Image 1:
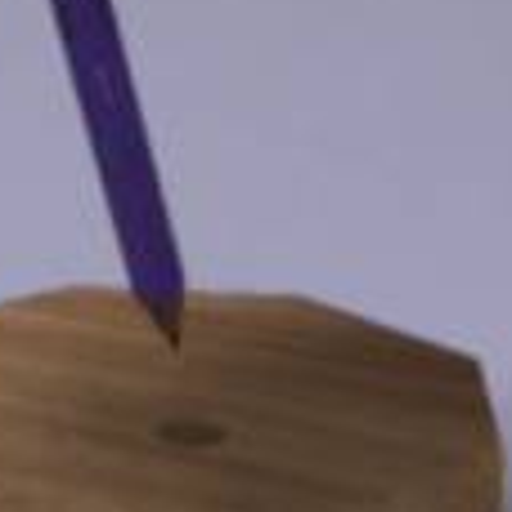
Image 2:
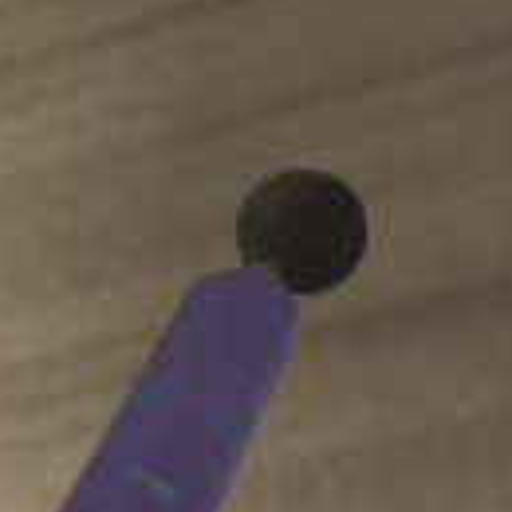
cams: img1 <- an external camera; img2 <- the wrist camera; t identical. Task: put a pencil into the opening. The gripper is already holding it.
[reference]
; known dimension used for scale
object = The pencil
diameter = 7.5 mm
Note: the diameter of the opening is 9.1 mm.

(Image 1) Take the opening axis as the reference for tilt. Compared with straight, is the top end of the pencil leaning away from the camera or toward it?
Toward
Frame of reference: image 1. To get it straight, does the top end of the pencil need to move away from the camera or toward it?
Away
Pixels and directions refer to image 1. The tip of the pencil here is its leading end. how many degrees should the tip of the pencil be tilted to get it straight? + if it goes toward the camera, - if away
+16°
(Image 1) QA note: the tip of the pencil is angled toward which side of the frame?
Right
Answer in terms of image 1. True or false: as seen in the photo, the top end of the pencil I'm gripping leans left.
True
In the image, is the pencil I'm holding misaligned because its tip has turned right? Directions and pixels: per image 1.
Yes
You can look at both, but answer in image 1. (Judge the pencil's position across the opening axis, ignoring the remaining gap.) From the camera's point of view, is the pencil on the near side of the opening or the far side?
The near side.
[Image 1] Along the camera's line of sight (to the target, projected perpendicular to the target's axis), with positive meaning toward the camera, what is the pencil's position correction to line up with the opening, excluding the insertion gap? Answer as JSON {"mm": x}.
{"mm": -1.9}
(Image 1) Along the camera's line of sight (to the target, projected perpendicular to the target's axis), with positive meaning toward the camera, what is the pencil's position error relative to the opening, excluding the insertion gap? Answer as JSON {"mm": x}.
{"mm": 1.9}
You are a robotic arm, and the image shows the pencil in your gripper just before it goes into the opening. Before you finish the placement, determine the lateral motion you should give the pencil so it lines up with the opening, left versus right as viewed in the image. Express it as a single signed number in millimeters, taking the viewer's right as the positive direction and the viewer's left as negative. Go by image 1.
+2.1 mm
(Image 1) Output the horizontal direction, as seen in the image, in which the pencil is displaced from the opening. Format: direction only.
left
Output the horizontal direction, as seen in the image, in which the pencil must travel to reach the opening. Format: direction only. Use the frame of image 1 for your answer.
right
